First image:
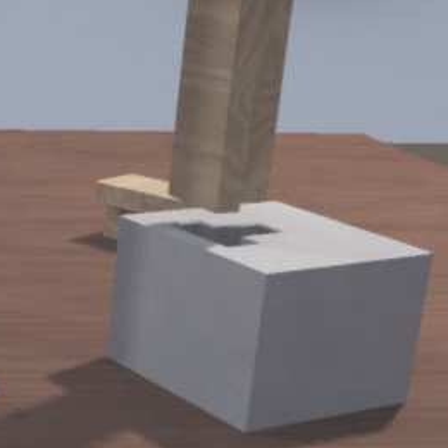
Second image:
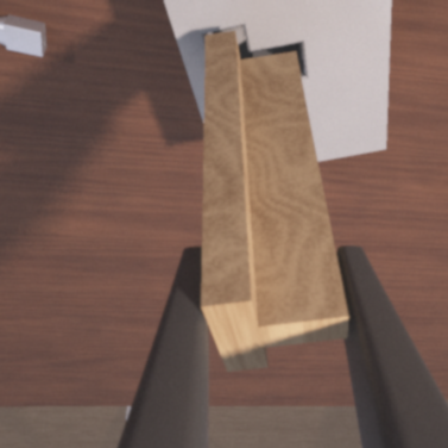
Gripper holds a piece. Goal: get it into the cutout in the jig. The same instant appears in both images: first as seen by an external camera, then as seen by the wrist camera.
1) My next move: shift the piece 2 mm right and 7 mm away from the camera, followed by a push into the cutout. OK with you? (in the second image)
No. Turn the piece 3° counterclockwise, as seen from its tail end. Then make that move, and push it straight in.
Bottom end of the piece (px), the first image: (225, 201)
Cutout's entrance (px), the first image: (233, 231)
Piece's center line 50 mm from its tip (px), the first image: (239, 86)
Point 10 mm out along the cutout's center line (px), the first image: (236, 208)
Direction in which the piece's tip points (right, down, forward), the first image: [-0.04, 0.93, 0.36]
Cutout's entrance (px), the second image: (259, 69)
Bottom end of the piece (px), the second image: (255, 70)
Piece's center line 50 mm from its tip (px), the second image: (262, 144)
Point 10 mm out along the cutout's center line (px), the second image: (260, 82)
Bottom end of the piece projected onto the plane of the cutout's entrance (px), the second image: (253, 56)
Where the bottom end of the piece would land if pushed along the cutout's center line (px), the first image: (221, 227)
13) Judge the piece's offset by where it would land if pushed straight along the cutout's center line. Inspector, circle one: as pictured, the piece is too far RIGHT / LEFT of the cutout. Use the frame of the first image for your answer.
Left
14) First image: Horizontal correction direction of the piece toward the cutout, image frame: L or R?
R
